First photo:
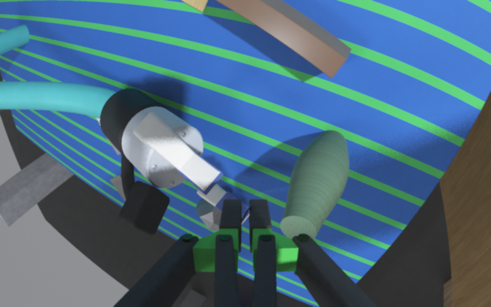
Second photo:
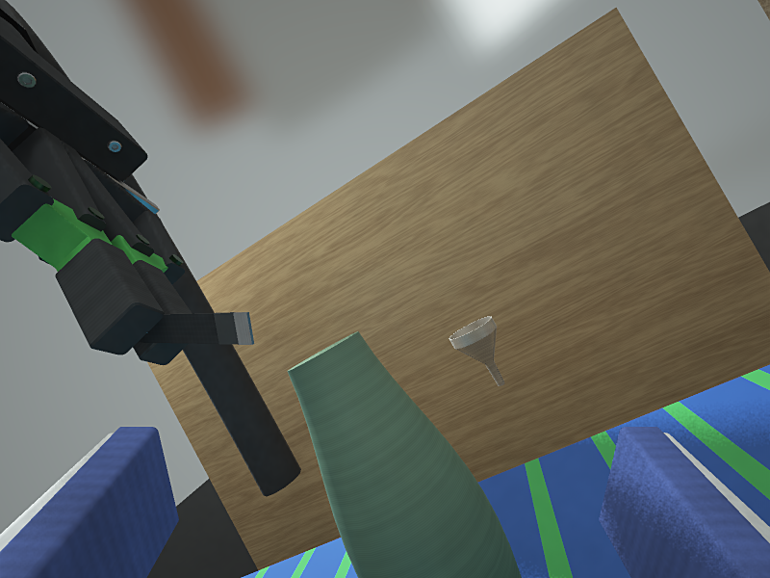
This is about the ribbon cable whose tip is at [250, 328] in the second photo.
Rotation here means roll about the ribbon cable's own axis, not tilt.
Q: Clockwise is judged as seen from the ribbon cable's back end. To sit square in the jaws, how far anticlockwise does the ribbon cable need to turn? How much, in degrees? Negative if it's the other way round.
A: 31

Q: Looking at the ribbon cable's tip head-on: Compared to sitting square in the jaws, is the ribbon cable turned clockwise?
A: No

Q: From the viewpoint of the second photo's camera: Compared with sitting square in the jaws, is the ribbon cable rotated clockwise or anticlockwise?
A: Anticlockwise

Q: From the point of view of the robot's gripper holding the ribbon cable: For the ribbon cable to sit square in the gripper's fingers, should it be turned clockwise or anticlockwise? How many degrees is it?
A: Anticlockwise, 31 deg
